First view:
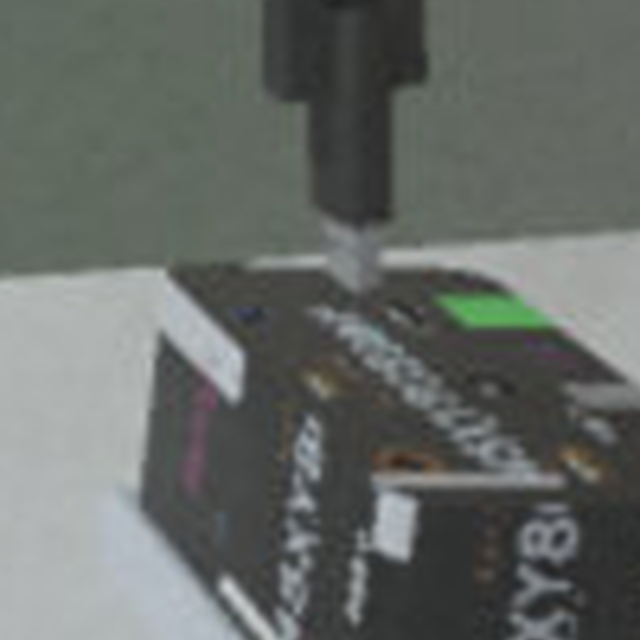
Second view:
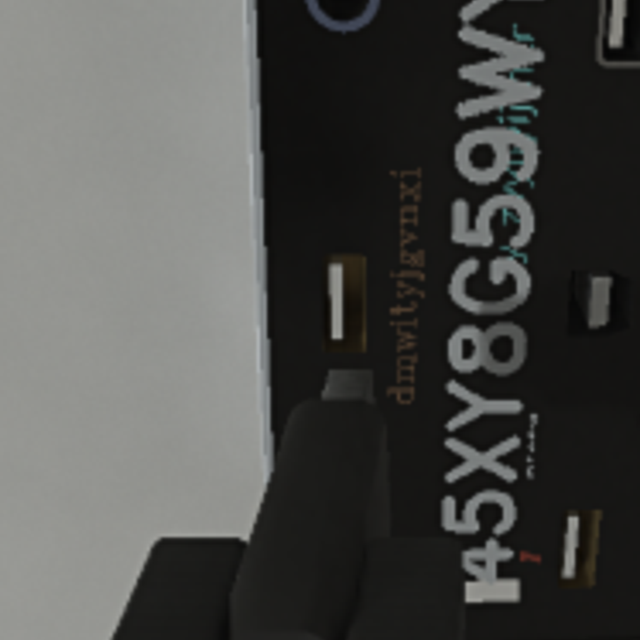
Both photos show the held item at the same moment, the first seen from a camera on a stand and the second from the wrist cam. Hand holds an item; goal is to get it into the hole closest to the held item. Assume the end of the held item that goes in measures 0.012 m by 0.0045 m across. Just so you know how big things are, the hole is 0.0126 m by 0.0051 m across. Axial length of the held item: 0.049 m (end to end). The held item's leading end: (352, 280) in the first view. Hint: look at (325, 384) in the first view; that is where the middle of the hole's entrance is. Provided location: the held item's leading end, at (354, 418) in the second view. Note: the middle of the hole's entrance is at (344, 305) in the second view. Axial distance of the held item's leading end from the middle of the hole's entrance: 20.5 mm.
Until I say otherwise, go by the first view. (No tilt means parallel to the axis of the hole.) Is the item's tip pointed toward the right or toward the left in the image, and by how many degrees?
Toward the right, 7.8°

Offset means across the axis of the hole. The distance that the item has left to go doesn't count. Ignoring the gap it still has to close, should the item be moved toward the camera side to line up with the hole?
No

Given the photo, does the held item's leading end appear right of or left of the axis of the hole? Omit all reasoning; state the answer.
Right

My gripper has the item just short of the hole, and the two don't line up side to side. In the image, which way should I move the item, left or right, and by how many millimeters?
Left, 2.2 mm

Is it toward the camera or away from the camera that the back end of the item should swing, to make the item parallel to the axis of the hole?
Away

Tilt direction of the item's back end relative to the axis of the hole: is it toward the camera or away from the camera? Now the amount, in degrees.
Toward, 3.2 degrees

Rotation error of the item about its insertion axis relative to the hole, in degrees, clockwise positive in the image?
-3.4

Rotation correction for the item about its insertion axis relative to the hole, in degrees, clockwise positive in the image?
+3.4
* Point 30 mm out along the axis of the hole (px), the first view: (347, 218)
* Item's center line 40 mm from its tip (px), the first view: (349, 53)
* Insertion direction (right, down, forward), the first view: [-0.09, 0.98, 0.20]
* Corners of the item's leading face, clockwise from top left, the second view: (329, 367), (372, 367), (378, 467), (337, 467)
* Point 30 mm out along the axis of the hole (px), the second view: (354, 422)
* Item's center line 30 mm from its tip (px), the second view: (318, 570)
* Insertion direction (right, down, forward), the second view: [-0.15, -0.50, 0.85]
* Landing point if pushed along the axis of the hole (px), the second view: (348, 339)
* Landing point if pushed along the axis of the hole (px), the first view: (337, 394)

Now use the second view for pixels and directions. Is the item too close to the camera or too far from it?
Too far

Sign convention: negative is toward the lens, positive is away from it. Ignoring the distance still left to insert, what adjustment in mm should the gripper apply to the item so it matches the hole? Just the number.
-4.5
